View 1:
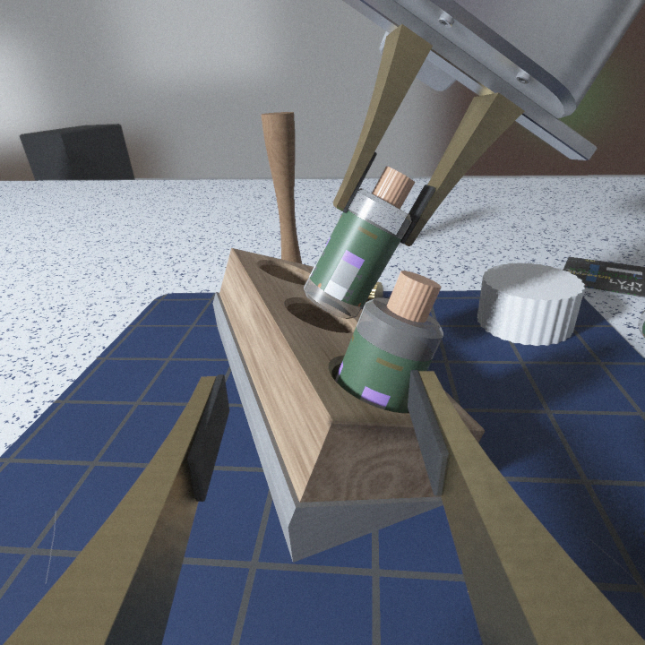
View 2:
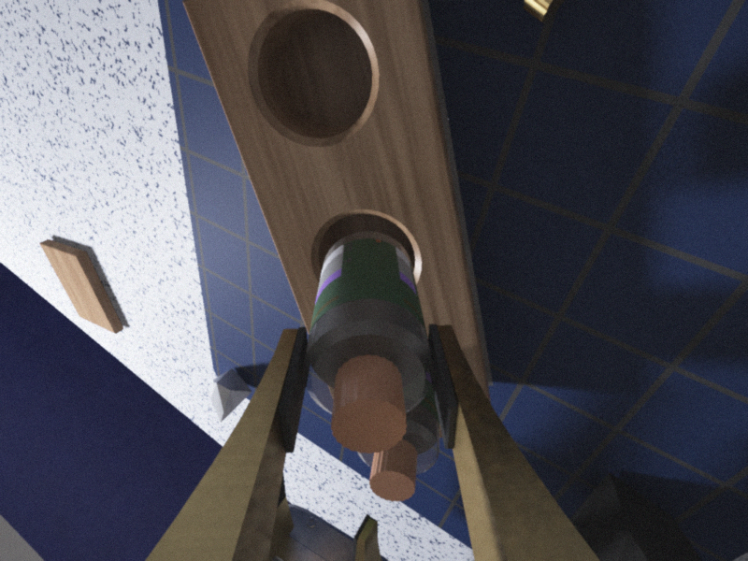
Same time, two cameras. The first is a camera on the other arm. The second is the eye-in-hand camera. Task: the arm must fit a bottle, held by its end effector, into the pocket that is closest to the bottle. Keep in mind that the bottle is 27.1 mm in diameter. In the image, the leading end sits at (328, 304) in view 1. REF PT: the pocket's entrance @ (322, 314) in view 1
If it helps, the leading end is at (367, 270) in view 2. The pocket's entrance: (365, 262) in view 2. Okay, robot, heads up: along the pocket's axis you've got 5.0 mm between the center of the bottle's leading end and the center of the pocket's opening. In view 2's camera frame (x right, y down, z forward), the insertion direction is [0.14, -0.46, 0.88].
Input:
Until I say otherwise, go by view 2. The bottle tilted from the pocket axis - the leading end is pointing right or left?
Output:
Left

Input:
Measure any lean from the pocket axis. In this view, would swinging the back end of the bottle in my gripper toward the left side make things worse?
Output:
No

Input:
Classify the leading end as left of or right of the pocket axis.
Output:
Right

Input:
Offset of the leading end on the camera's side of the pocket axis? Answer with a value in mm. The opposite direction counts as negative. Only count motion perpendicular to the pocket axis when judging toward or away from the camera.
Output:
1

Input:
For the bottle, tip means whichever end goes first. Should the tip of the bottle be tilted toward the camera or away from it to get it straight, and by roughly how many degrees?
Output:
Toward the camera, 3°

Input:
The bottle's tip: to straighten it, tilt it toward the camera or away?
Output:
Toward, by 3°.

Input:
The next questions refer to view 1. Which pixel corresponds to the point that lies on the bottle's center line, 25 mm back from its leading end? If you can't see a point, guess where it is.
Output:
(355, 255)

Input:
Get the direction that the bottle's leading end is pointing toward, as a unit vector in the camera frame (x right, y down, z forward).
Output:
[-0.46, 0.84, 0.29]

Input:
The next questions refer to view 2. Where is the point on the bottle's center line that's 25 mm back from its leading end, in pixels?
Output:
(367, 314)

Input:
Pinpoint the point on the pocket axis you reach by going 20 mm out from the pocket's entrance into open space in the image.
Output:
(353, 294)

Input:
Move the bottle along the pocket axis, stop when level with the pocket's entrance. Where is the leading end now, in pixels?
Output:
(369, 263)

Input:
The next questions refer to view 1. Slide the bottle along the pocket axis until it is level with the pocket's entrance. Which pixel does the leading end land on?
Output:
(325, 314)

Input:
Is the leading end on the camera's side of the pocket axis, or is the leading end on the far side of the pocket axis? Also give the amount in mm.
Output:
0 mm
